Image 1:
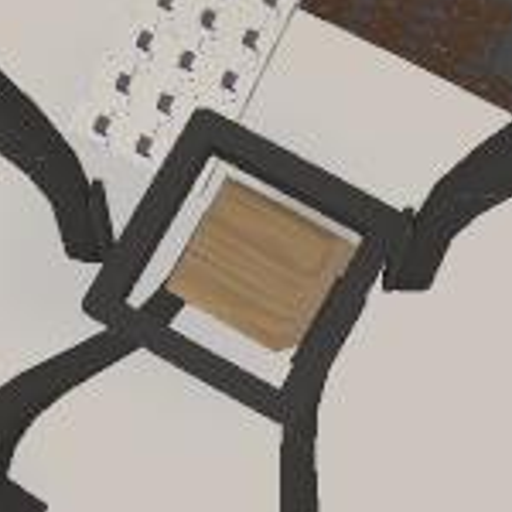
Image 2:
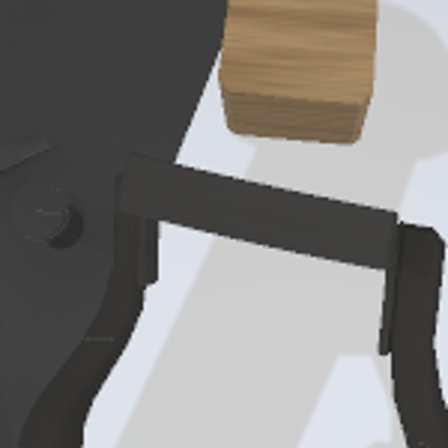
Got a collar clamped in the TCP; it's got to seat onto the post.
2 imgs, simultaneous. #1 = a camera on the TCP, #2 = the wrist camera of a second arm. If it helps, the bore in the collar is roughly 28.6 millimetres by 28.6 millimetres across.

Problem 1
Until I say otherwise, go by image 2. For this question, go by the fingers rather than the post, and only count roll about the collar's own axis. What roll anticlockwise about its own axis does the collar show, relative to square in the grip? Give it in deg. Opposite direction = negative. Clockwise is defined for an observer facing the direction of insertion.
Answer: -24

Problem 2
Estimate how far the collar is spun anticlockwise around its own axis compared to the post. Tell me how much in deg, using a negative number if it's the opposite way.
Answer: 1

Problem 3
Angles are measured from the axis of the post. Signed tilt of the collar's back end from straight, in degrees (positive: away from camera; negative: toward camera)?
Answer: +12°

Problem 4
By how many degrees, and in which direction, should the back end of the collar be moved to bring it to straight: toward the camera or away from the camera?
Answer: 12°, toward the camera

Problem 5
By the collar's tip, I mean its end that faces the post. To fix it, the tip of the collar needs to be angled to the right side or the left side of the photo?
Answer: It needs to be angled to the left side.

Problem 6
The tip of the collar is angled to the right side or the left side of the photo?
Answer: It is angled to the right side.

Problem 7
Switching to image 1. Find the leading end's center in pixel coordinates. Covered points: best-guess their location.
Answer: [244, 270]

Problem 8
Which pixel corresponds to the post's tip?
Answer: [249, 262]

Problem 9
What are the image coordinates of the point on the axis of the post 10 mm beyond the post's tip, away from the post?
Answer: [236, 260]

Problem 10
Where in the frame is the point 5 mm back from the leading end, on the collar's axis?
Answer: [244, 265]

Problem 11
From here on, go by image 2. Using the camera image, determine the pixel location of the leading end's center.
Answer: [269, 191]

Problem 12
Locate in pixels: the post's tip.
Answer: [293, 120]

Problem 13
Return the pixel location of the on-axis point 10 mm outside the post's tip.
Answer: [287, 179]

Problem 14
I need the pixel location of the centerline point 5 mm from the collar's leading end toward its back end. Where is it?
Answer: [262, 222]

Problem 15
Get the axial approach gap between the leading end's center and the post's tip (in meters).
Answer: 0.012 m

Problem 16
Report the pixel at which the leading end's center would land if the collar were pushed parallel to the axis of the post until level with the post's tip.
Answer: [277, 118]

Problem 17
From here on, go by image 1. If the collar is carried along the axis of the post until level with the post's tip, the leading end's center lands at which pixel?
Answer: [259, 272]

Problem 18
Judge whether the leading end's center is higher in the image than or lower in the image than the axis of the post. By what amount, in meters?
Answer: lower, 0.002 m

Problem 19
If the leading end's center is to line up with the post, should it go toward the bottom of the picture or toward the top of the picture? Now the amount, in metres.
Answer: up, 0.002 m
